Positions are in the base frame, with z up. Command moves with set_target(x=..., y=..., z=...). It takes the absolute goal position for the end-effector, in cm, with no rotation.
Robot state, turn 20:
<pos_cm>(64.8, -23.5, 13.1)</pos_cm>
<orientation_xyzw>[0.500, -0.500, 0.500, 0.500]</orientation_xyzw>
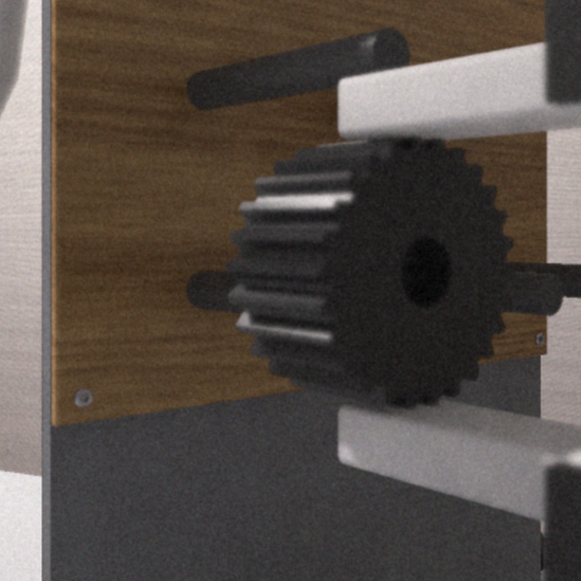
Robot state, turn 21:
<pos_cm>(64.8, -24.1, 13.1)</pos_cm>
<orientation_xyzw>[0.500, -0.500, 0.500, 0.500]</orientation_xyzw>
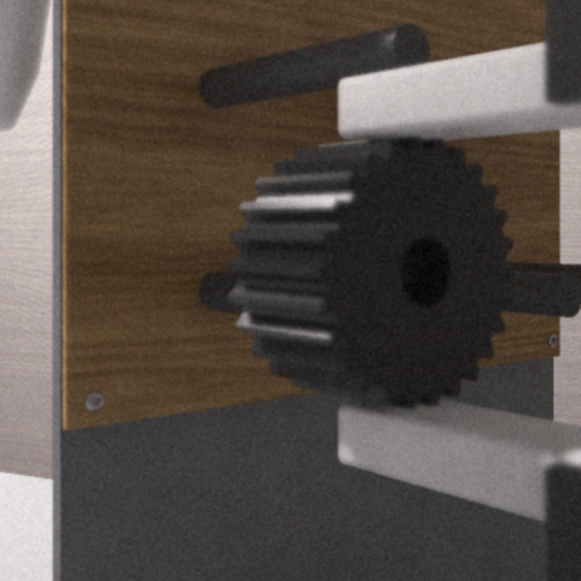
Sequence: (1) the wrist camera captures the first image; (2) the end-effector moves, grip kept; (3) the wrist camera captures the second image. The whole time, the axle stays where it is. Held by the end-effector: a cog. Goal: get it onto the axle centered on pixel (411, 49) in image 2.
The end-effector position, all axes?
(64.8, -24.1, 13.1)
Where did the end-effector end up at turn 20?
(64.8, -23.5, 13.1)
